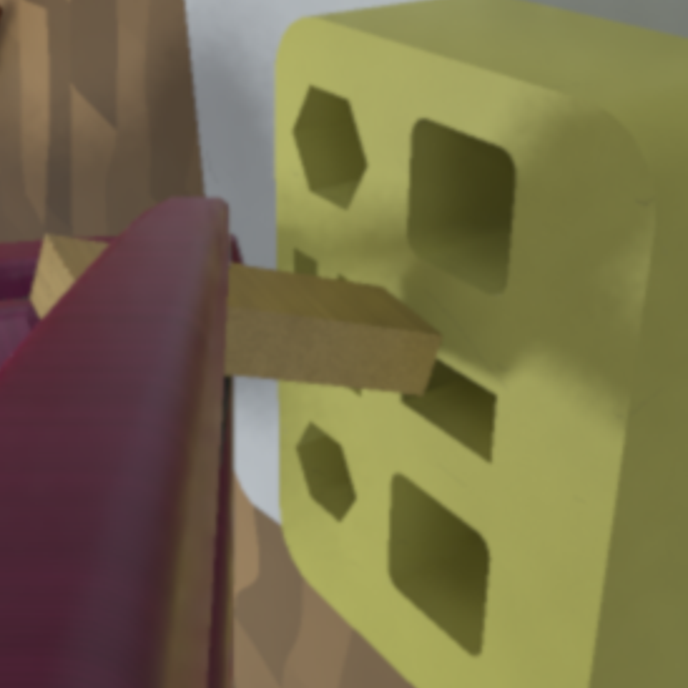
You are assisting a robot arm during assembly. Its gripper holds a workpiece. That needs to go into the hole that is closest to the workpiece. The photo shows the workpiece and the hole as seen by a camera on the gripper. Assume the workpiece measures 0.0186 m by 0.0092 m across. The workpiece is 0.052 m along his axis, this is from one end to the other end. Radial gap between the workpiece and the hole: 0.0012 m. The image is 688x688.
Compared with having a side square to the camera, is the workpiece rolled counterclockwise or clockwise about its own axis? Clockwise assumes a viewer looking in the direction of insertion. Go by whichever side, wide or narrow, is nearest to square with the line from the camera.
Clockwise
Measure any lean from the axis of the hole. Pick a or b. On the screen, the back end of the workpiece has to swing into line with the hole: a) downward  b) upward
a
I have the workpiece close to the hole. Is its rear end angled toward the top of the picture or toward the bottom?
Top
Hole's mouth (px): (445, 398)
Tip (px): (402, 338)
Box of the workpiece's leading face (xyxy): [365, 286, 444, 395]
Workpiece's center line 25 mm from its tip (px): (248, 318)
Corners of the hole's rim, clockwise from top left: (402, 336), (497, 395), (491, 464), (400, 401)
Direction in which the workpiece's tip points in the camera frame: [0.88, 0.13, 0.46]
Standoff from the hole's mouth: 5.2 mm
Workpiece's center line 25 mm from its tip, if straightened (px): (257, 387)
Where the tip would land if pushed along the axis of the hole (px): (430, 329)
